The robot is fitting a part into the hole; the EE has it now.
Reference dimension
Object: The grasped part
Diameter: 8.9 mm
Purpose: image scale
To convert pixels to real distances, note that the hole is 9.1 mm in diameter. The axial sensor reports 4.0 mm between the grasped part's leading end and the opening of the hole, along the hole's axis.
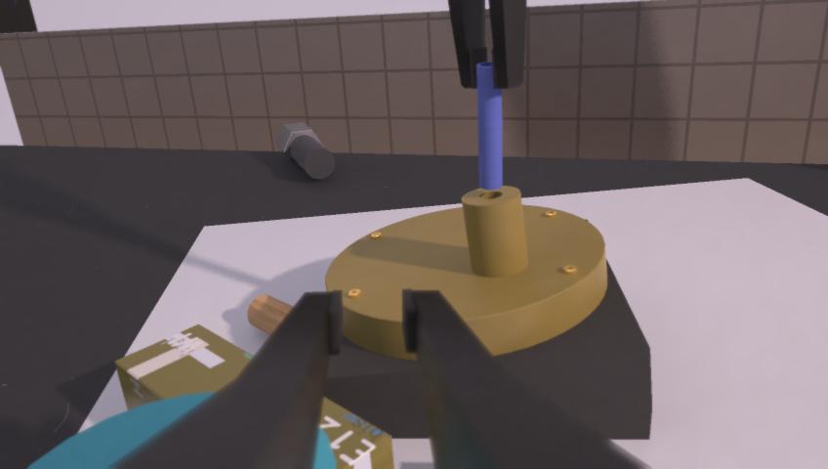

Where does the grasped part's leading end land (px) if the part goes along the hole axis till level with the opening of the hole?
(492, 195)

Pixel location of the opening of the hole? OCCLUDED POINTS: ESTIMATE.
(490, 195)

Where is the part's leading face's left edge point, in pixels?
(479, 186)

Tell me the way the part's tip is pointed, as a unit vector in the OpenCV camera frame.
[0.07, 0.89, 0.44]

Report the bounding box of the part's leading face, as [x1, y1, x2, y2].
[479, 181, 502, 190]

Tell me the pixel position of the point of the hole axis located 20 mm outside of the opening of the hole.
(484, 145)

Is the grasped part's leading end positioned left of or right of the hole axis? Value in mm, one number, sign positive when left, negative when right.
-0.6

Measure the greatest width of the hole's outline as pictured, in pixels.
23

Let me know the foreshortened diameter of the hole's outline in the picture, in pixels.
7

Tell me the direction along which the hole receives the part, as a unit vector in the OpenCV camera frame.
[0.16, 0.92, 0.35]

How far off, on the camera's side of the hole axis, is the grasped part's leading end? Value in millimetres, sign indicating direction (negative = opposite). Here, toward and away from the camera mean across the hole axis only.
0.3

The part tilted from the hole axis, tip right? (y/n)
No

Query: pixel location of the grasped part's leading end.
(491, 185)

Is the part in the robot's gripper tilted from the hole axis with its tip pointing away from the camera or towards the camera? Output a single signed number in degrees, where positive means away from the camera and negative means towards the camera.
4.9

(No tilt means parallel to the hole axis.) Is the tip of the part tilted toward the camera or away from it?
away

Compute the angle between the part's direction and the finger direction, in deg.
8.8

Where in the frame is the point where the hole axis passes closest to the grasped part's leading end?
(489, 185)
